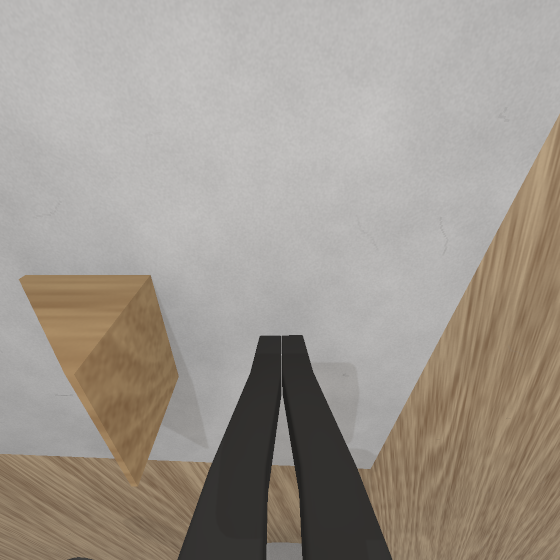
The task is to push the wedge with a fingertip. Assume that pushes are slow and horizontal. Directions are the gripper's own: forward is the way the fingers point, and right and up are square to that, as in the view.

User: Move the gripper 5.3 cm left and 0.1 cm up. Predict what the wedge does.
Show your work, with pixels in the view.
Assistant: The push goes from (281, 346) to (139, 346).
In the view, it goes mostly left.
The center of mass is at (108, 360). Projected to the push's height, it's at (117, 346).
The push's line passes through the center of mass.
Pushing left, through the center of mass, slides it with almost no turn.
Answer: It slides along with almost no turn.

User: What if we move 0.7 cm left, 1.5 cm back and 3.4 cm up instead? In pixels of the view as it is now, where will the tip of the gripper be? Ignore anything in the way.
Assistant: (253, 293)

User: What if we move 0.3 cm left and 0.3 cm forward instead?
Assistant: (273, 341)

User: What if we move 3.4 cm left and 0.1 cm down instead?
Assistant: (191, 350)

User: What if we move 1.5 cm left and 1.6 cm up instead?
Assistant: (236, 314)

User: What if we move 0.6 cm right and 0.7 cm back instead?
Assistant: (298, 360)
